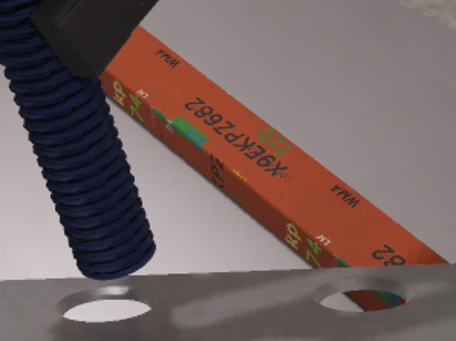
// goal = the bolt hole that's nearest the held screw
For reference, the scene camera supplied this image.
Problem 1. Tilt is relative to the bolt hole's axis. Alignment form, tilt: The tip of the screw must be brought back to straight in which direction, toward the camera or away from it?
The tip must be brought back 12.5° toward the camera.

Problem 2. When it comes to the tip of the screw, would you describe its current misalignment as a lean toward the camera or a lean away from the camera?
Away

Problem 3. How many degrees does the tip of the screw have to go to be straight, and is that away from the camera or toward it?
12.5°, toward the camera

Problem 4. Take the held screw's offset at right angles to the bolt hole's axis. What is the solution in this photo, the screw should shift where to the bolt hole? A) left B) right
A

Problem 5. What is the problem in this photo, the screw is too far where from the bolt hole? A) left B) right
B

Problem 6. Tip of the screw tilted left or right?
Right

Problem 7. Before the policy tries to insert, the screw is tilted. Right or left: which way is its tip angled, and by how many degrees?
Right, 12.9 degrees

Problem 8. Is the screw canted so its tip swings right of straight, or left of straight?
Right

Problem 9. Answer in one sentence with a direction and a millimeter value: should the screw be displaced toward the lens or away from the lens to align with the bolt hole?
It should be displaced 2.8 mm toward the lens.

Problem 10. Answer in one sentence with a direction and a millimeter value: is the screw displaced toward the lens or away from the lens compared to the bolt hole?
It is displaced 2.8 mm away from the lens.

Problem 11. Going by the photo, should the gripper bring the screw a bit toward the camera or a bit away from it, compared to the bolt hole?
A bit toward the camera, 2.8 mm.
